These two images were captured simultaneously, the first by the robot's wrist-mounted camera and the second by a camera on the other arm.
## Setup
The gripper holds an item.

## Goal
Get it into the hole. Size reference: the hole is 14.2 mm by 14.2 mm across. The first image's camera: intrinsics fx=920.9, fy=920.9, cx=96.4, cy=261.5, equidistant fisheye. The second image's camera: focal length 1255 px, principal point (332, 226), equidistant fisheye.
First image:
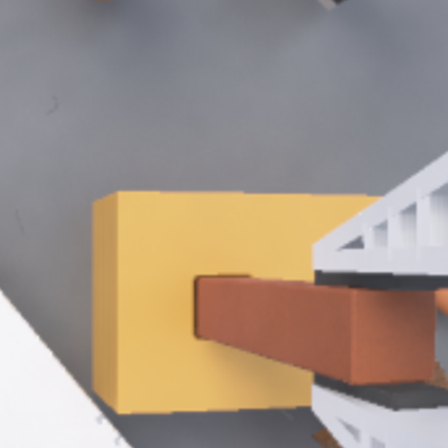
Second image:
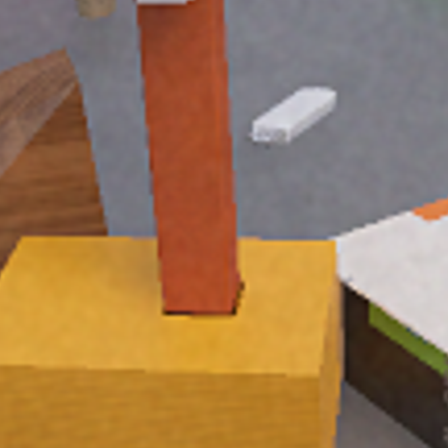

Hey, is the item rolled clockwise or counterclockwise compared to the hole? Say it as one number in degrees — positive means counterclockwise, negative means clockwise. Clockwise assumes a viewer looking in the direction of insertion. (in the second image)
0
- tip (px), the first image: (225, 307)
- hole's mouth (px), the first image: (224, 307)
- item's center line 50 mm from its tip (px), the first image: (305, 321)
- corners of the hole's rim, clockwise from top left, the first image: (194, 276), (253, 276), (253, 337), (194, 338)
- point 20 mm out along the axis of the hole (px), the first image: (251, 312)
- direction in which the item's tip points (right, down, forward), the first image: [-0.15, 0.00, 0.99]
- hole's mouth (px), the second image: (203, 296)
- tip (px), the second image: (202, 295)
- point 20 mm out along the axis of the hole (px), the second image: (196, 205)
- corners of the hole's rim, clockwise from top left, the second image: (174, 277), (243, 278), (234, 316), (162, 314)
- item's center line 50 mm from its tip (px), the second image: (184, 56)
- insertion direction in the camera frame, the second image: [0.02, 0.88, 0.47]
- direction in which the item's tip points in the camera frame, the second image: [0.02, 0.88, 0.47]
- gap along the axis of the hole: 0.2 mm
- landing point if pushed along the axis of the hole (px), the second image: (202, 296)
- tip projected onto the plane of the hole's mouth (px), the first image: (225, 307)
